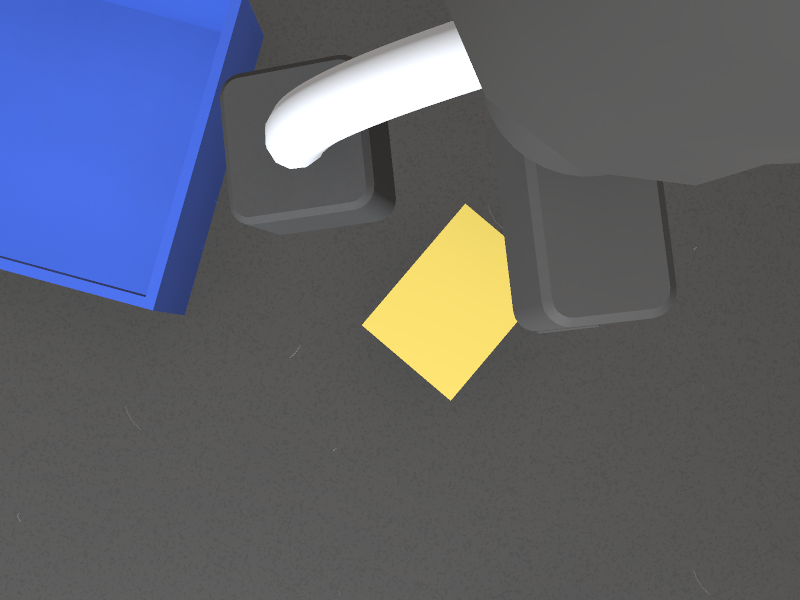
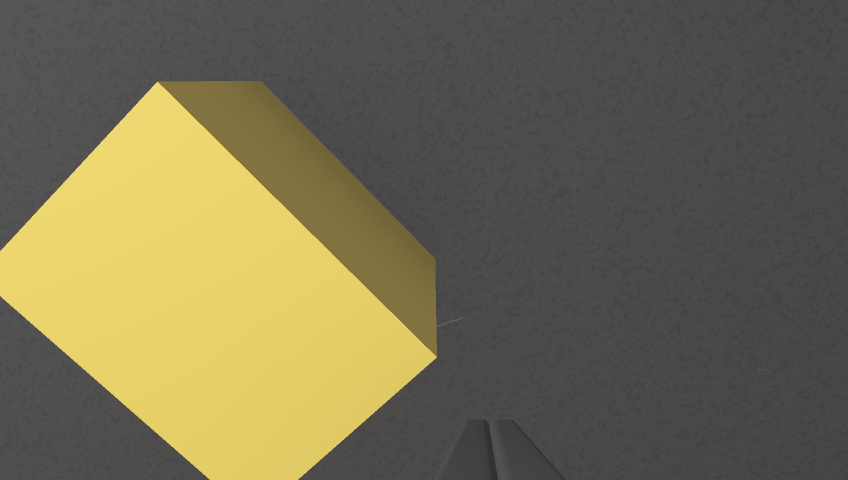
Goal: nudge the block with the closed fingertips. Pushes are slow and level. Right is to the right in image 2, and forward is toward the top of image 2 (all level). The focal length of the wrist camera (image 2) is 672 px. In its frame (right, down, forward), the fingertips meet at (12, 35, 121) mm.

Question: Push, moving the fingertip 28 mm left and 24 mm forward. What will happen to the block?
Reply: It slides, and turns counterclockwise by about 10° (seen from above).
